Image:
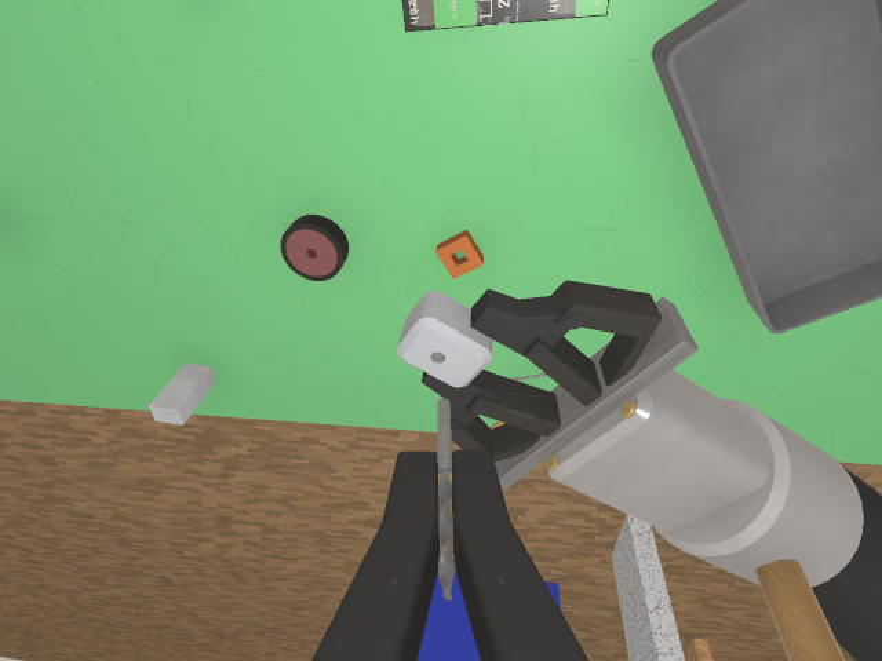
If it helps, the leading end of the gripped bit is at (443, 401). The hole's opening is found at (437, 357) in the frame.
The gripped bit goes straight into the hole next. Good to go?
Not yet. Swing the gripped bit's rear end 7 deg to the left and 2 deg further from the camera, pivoting on its leading end. Shift the gripped bit 4 mm to the left and 9 mm nearer to the camera. Then guide it straight in.

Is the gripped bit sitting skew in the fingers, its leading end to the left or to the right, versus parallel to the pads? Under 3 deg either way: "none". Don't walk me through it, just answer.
none
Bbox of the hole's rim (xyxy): [430, 351, 445, 363]
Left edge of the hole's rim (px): (430, 356)
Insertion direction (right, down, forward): [0.11, -0.61, 0.79]
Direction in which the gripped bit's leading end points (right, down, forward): [-0.01, -0.59, 0.81]
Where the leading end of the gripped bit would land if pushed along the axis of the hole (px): (446, 380)
